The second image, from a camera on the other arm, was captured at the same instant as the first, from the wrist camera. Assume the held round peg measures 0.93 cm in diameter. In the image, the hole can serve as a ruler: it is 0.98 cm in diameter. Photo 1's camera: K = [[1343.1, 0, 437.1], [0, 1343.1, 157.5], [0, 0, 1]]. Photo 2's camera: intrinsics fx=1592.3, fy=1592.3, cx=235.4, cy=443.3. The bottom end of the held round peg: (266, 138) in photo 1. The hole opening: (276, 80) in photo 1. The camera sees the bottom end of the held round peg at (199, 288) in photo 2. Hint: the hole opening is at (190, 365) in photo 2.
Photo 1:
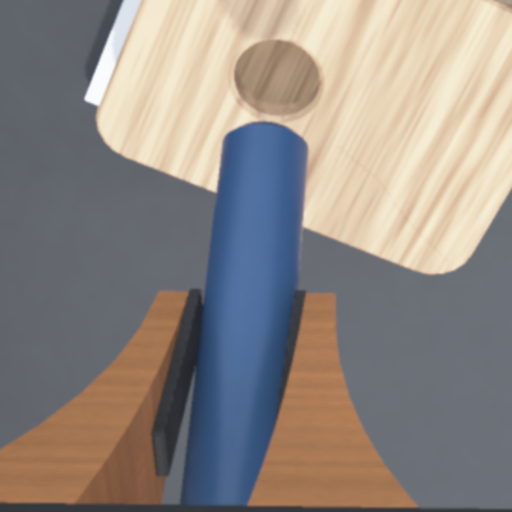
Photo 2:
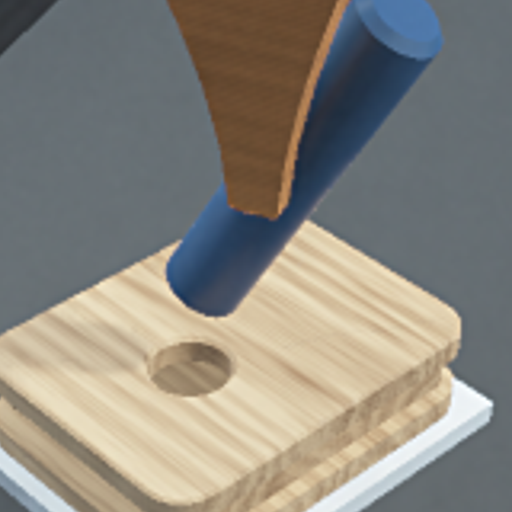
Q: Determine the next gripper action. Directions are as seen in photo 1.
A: Swing the held round peg's back end 5.9° to the left and 28.1° toward the viewer, pivoting on its tip. Move the held round peg 1 mm toward the viewer. Then guide it straight in.
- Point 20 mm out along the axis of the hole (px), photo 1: (256, 170)
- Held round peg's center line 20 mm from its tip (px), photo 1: (249, 309)
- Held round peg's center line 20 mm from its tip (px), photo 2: (285, 173)
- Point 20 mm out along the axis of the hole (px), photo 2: (188, 221)
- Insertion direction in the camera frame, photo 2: [-0.01, 0.73, 0.68]
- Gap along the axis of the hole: 11 mm
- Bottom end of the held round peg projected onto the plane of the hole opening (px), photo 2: (199, 367)
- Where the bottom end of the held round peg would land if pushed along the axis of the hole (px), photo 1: (277, 90)
